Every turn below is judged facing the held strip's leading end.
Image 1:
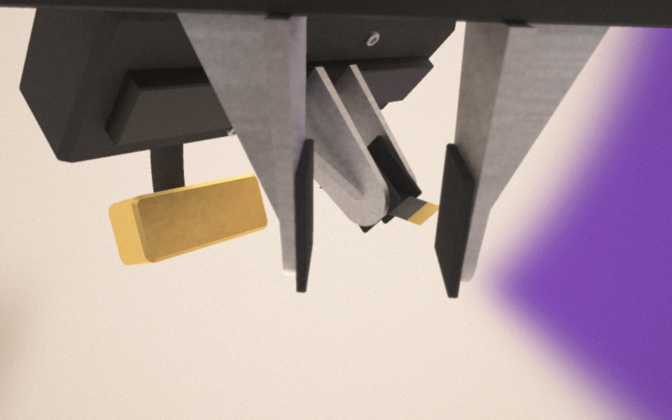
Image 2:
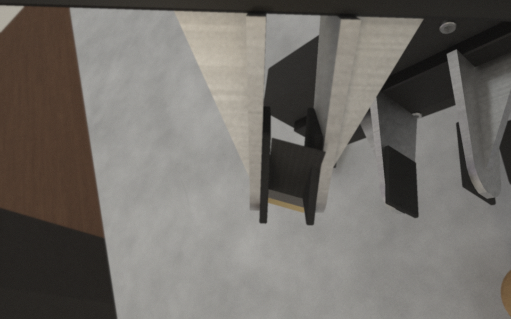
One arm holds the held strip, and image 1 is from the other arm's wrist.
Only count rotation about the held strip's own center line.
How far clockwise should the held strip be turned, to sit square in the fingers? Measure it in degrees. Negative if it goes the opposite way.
14
